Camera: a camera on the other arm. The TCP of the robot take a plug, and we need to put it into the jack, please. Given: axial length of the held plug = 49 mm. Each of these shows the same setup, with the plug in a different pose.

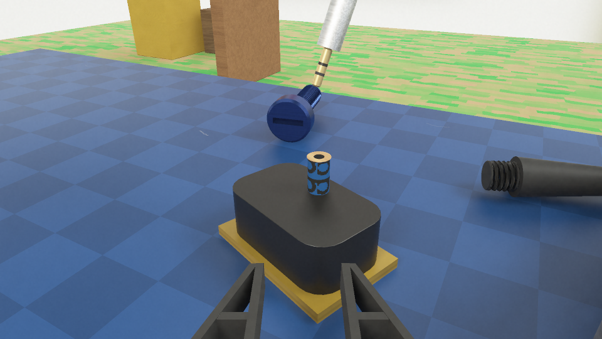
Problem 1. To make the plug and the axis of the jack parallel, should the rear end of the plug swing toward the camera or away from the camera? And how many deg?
toward, 11°
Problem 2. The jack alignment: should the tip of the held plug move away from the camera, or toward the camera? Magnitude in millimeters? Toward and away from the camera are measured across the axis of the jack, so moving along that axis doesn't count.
toward, 1.6 mm
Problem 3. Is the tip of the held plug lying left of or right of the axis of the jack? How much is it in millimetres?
left, 1.6 mm

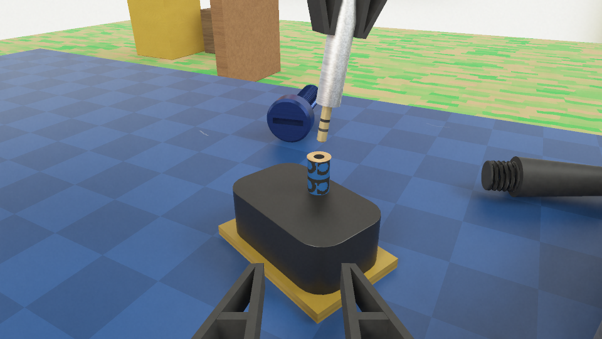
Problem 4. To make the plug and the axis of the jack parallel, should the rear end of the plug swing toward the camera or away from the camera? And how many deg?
toward, 5°
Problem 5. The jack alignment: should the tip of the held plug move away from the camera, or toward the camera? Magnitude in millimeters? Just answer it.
away, 7.8 mm
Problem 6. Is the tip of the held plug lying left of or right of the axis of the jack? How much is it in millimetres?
right, 0.7 mm

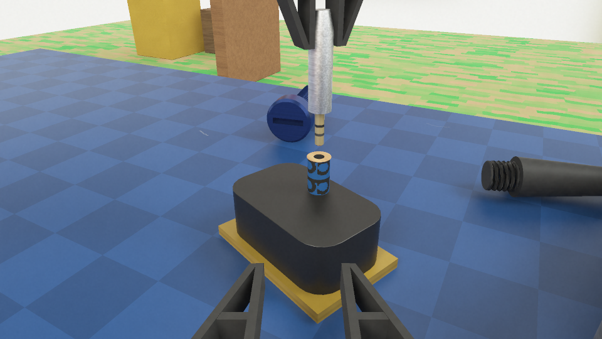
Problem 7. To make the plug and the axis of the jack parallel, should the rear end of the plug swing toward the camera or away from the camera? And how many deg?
0°
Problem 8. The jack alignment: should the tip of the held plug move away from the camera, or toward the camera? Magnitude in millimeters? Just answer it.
0.0 mm
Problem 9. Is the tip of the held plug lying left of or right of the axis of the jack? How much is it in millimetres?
0.0 mm

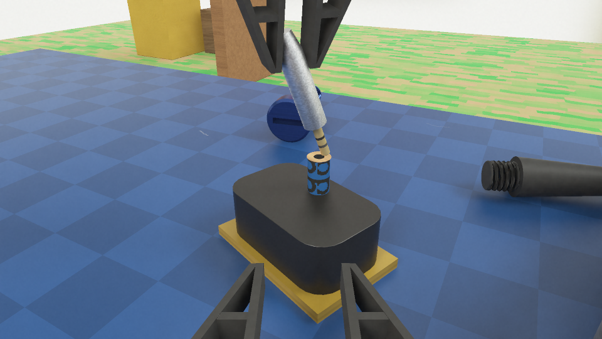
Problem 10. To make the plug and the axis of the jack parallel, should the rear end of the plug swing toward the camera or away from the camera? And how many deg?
away, 10°
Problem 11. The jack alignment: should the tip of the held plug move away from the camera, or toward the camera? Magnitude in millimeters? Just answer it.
away, 2.9 mm
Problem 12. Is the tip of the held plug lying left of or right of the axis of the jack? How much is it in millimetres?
right, 2.7 mm

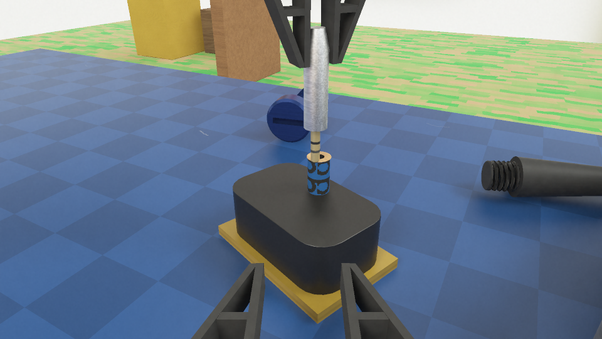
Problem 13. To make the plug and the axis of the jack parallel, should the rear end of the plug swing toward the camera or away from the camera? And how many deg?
0°
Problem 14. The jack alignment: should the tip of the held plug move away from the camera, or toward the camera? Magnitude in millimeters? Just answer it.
away, 4.2 mm
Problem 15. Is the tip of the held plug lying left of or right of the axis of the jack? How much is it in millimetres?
left, 1.5 mm

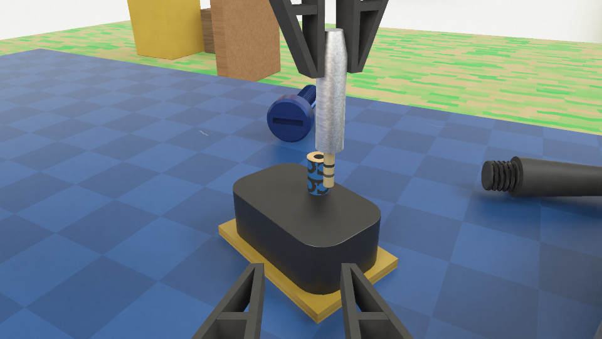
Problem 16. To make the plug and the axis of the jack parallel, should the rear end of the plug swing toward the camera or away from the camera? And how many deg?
away, 1°
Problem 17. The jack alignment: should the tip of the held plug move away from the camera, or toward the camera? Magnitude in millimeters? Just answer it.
away, 28.2 mm
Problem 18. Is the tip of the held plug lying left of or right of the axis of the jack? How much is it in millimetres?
right, 3.6 mm

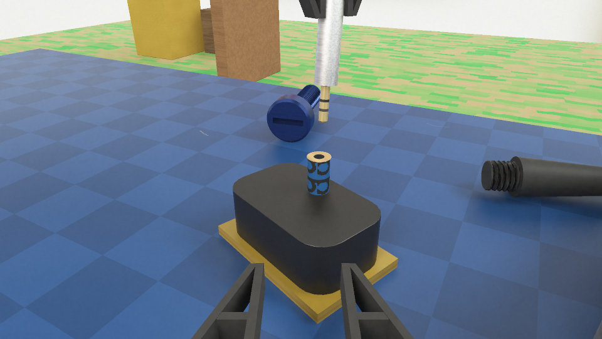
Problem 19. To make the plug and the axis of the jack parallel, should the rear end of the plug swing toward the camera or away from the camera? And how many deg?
toward, 8°
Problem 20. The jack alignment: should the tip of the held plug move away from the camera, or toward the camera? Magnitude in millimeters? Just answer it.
toward, 0.7 mm
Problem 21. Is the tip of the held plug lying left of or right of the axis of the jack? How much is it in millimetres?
right, 1.2 mm

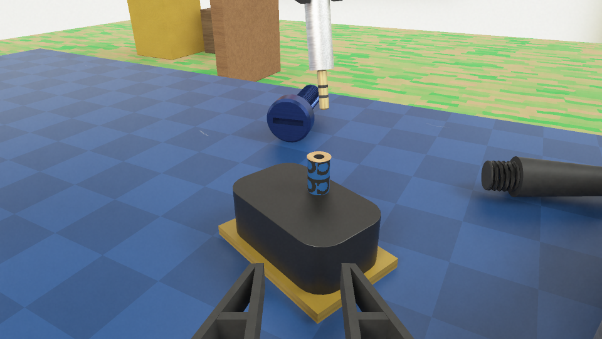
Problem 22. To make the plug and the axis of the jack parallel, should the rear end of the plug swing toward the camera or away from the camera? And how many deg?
toward, 12°
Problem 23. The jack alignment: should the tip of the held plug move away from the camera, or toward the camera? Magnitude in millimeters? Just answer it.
away, 3.7 mm
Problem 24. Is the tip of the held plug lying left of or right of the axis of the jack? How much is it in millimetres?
right, 1.7 mm
